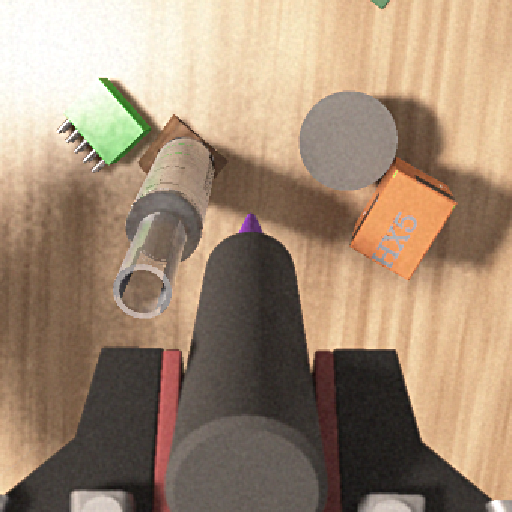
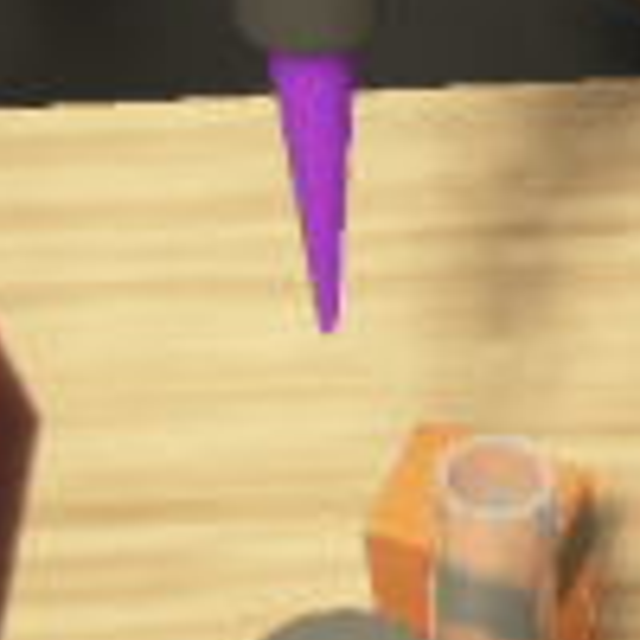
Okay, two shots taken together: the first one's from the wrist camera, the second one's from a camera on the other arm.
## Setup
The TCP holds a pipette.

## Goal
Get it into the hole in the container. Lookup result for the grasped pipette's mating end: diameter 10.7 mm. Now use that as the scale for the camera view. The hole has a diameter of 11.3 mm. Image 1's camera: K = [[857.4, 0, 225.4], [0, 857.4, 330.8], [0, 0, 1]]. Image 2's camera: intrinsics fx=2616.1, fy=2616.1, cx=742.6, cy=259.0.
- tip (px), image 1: [251, 217]
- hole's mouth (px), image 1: [142, 291]
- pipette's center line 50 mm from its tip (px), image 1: [250, 281]
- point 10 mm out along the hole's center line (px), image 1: [137, 306]
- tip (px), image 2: [327, 329]
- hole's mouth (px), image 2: [495, 476]
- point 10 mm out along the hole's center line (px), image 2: [499, 412]
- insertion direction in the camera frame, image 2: [-0.10, 0.78, 0.62]
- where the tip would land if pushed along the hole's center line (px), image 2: [327, 330]
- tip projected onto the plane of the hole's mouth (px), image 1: [251, 217]

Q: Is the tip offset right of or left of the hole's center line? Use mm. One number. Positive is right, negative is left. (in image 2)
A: -20

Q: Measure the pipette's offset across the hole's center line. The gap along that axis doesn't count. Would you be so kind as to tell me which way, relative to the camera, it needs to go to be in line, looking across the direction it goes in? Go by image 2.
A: Toward the camera

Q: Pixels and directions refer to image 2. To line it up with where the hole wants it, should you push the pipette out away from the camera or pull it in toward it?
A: Pull in

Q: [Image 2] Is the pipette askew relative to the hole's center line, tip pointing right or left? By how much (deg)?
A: right, 3°

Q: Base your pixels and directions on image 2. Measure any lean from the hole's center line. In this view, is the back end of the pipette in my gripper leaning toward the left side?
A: Yes

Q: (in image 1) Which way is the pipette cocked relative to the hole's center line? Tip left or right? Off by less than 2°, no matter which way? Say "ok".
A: ok
